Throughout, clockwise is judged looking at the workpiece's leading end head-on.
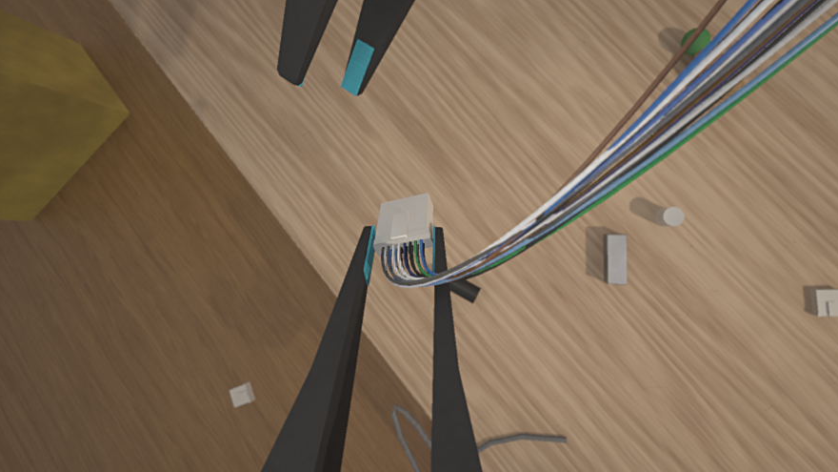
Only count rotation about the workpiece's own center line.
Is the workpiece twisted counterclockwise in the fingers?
no
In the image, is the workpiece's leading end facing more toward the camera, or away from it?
away
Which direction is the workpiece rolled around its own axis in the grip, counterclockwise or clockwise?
clockwise
